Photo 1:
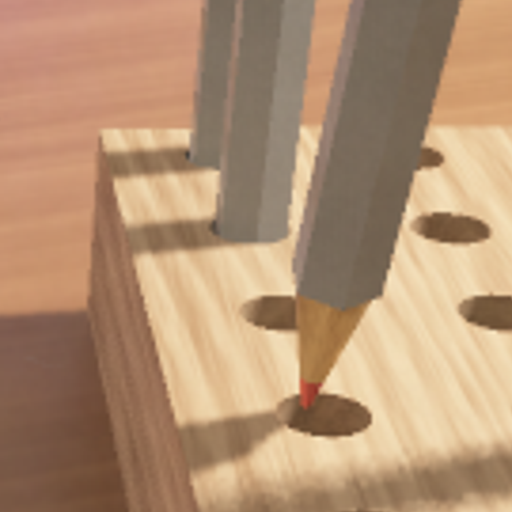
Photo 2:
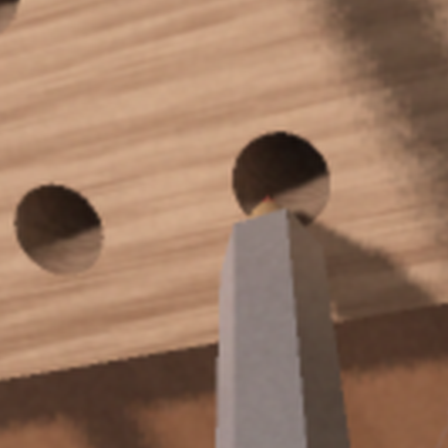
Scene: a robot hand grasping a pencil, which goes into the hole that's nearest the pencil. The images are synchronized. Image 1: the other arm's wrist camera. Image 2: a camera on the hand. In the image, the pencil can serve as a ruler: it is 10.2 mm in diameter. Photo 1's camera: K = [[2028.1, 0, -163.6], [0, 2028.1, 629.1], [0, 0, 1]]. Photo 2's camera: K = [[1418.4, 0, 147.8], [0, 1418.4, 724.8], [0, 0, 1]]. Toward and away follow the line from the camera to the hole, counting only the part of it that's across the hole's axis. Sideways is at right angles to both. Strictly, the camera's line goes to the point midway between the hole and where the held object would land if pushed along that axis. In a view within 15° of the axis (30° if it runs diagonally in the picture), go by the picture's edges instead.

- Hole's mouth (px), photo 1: (323,414)
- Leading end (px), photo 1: (305,404)
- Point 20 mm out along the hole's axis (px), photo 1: (347,244)
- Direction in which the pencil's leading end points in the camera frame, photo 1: [-0.02, 0.68, 0.74]
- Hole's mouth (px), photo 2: (281,182)
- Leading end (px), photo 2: (267,202)
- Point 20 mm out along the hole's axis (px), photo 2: (239,266)
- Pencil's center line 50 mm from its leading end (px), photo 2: (279,408)
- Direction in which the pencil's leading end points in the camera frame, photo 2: [0.05, -0.61, 0.79]
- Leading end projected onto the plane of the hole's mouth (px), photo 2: (268,201)
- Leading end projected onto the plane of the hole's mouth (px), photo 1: (305,406)

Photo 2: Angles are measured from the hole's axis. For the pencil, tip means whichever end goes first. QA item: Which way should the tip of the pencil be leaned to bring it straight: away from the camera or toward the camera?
The tip should be leaned 10.3° toward the camera.

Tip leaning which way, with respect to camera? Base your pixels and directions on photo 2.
Away from the camera.

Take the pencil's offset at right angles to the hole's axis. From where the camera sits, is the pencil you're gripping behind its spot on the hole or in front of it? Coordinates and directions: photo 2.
Behind

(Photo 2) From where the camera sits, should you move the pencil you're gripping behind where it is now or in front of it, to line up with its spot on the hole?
In front

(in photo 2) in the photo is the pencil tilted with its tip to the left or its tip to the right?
left

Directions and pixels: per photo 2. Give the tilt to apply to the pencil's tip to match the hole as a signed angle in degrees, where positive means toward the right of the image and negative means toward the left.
+9.2°

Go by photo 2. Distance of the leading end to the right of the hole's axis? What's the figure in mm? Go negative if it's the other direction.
0

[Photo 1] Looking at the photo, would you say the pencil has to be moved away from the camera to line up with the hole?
No

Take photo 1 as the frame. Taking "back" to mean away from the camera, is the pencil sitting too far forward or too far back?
too far back
